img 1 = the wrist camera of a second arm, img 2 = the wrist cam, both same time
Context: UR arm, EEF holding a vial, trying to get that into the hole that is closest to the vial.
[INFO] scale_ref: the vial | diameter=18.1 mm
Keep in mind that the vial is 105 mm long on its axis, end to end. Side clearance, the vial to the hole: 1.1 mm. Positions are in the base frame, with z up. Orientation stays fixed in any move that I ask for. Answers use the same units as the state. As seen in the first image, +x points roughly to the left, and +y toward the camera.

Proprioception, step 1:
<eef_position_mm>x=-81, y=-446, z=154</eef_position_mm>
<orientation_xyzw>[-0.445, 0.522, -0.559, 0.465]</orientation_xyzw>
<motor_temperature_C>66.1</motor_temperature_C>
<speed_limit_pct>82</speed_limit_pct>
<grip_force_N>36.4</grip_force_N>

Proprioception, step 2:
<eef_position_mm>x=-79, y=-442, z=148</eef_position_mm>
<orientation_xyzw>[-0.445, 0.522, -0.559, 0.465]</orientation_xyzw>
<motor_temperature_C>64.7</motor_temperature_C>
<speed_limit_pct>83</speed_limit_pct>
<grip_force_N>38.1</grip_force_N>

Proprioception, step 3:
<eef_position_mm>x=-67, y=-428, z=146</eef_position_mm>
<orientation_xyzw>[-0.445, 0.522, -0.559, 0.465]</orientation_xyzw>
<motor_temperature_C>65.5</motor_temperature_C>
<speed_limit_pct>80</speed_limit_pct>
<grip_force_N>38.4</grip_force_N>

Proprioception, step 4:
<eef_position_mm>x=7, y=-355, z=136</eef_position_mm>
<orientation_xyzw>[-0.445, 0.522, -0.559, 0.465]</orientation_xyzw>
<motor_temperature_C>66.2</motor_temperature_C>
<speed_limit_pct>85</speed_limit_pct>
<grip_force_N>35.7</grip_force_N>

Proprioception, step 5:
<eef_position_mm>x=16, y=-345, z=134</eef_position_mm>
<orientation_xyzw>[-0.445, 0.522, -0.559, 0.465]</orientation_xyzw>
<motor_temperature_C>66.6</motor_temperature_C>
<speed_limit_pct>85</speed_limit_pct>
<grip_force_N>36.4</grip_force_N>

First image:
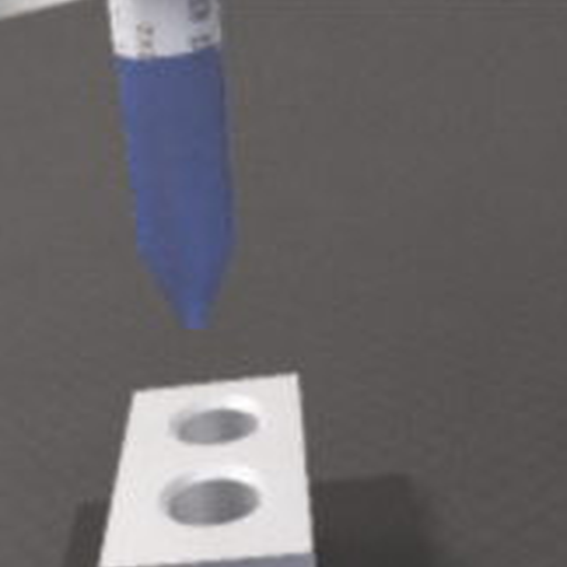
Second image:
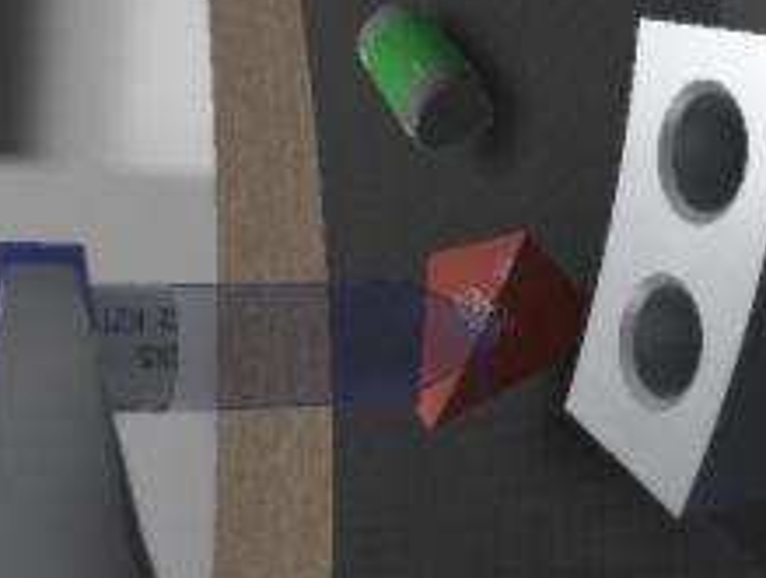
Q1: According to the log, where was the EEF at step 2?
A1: x=-79, y=-442, z=148

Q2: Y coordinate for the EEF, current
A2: -345
